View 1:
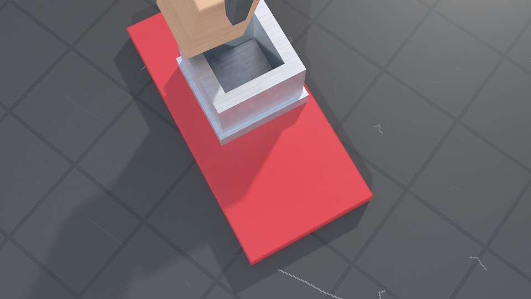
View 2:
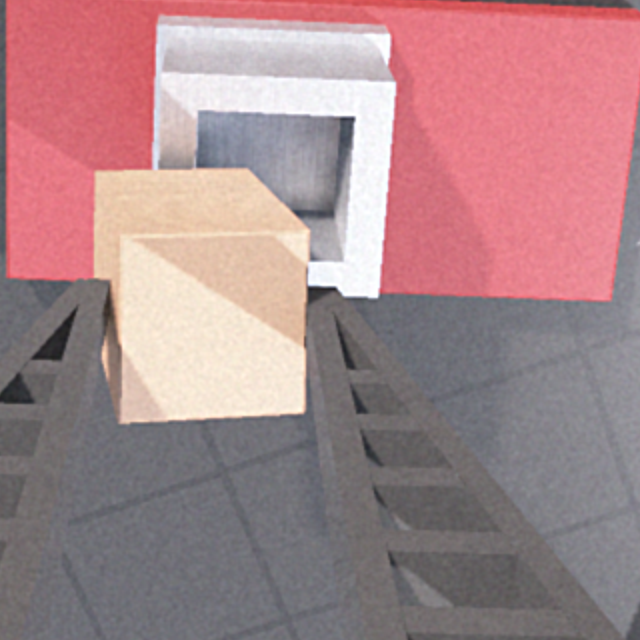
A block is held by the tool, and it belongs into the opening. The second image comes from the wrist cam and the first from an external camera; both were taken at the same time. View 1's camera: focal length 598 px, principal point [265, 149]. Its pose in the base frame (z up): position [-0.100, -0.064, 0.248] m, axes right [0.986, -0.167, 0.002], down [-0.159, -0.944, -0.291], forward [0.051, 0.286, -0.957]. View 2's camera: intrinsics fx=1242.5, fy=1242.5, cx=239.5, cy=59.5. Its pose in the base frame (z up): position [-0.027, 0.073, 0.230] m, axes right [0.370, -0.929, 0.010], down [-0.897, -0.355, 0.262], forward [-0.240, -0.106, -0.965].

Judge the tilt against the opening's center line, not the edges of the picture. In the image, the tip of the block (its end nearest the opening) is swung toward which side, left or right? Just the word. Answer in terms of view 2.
left
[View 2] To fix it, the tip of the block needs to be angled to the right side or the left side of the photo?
It needs to be angled to the right side.
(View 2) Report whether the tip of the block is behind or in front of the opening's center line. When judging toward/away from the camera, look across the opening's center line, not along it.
Behind
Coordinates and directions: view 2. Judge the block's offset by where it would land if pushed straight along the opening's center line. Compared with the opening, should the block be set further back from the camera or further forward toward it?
Further forward
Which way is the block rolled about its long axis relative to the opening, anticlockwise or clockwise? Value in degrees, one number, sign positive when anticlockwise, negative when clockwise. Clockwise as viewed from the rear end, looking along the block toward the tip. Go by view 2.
0
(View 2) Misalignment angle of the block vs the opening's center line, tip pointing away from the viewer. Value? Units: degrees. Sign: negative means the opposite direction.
9
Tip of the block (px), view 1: [200, 19]
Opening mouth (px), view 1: [239, 51]
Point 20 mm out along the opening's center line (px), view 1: [237, 25]
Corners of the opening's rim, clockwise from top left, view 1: [194, 39], [253, 11], [285, 63], [225, 93]
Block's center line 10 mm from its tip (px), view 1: [203, 8]
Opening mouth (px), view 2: [272, 187]
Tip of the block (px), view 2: [170, 244]
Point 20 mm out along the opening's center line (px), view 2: [277, 236]
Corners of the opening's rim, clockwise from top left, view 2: [197, 109], [356, 116], [344, 262], [191, 256]
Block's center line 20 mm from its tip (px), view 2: [189, 279]
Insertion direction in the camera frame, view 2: [-0.01, -0.26, 0.96]
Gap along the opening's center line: 0.0057 m
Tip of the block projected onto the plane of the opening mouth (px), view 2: [171, 230]
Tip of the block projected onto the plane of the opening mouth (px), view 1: [201, 27]
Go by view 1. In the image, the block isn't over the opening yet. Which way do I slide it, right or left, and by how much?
Right, 13.1 mm
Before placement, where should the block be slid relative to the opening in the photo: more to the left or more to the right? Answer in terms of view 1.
It should be slid more to the right.
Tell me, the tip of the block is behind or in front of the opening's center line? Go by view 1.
Behind
